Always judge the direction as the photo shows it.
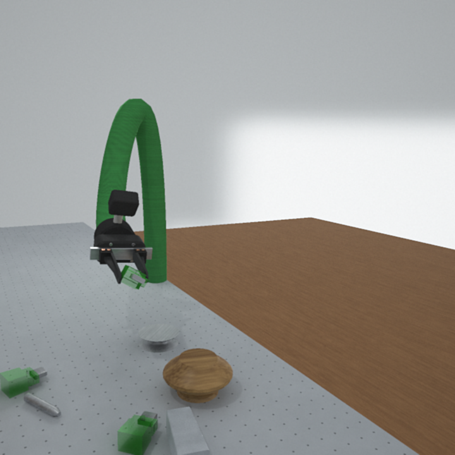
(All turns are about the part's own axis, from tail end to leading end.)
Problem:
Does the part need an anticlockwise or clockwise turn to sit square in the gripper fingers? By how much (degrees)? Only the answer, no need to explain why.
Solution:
anticlockwise, 29°
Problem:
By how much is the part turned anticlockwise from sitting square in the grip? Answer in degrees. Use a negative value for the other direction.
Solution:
-29
